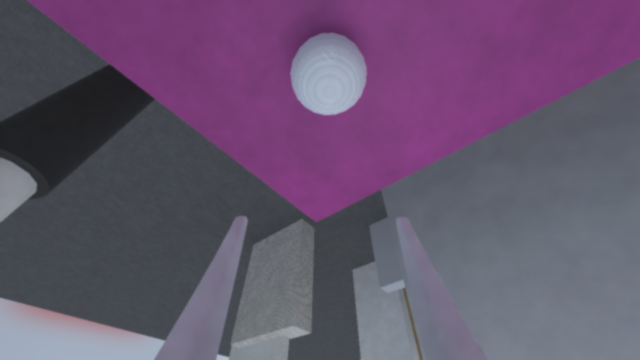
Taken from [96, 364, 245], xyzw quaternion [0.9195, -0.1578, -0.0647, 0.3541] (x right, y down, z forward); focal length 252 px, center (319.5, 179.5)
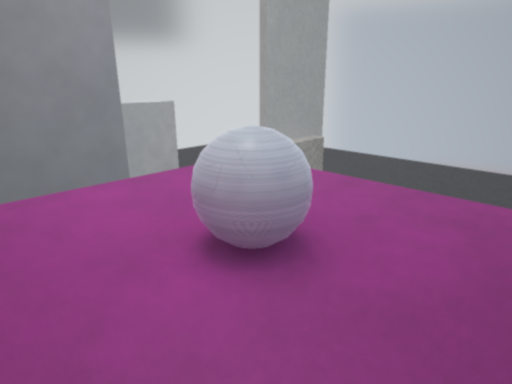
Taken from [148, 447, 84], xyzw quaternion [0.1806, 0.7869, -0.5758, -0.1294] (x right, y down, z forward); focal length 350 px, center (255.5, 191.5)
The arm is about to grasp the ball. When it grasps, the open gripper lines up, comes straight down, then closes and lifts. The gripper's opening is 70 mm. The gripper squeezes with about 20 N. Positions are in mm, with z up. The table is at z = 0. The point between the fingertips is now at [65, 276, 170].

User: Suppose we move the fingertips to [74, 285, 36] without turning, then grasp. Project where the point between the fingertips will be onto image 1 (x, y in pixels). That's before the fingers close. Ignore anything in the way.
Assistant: [329, 84]

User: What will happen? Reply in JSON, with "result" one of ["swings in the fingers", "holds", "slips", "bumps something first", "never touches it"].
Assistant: {"result": "holds"}

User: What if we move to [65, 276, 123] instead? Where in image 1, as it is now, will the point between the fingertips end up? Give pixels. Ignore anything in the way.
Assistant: [321, 158]

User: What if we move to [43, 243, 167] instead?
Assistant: [305, 256]

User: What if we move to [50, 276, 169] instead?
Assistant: [292, 224]

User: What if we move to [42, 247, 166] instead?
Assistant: [301, 252]
